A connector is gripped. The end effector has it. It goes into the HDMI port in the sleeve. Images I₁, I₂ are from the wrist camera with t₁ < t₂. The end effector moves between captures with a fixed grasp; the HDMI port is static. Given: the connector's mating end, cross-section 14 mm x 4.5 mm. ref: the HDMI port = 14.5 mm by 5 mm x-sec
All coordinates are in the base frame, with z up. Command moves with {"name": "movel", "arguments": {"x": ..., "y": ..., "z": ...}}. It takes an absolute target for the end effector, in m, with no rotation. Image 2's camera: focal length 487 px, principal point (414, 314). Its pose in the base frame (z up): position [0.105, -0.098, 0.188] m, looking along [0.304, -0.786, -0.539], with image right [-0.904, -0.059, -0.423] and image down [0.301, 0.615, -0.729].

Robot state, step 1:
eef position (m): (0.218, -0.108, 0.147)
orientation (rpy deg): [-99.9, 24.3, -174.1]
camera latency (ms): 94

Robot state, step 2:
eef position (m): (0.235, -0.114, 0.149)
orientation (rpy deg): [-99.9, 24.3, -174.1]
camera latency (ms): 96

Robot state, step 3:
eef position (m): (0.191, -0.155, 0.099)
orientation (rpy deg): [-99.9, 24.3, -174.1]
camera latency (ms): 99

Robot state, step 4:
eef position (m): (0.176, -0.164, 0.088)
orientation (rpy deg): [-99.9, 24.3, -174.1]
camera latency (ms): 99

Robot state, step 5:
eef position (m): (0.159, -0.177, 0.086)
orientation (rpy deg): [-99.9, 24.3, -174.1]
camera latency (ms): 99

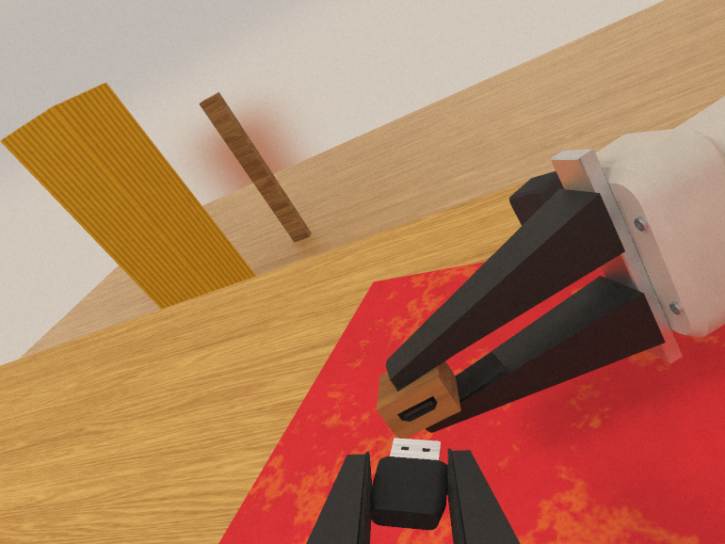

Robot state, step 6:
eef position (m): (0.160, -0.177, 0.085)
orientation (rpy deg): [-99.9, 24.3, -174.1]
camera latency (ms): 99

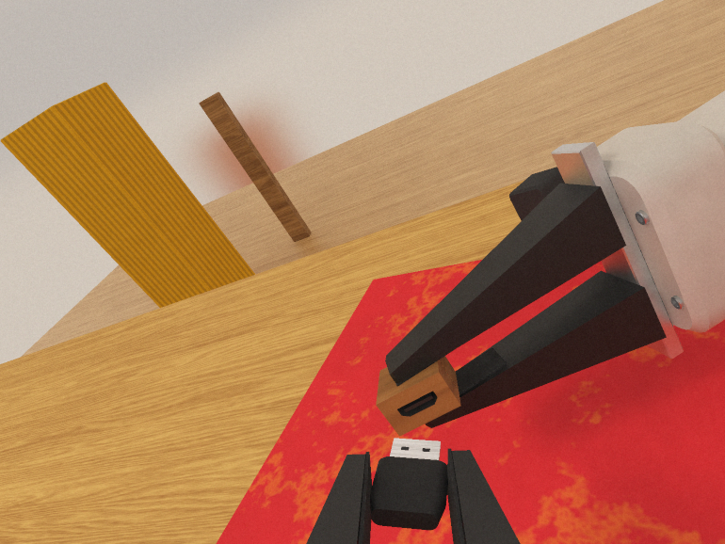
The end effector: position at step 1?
(0.218, -0.108, 0.147)
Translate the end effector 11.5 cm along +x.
{"name": "movel", "arguments": {"x": 0.275, "y": -0.177, "z": 0.085}}
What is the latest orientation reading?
[-99.9, 24.3, -174.1]
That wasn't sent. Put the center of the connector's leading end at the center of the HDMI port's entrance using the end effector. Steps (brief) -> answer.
Now at (0.160, -0.177, 0.085)
Move by (0.004, -0.022, -0.007)
x: 0.160 + 0.004 = 0.164
y: -0.177 - 0.022 = -0.199
z: 0.085 - 0.007 = 0.078
So: {"name": "movel", "arguments": {"x": 0.164, "y": -0.199, "z": 0.078}}
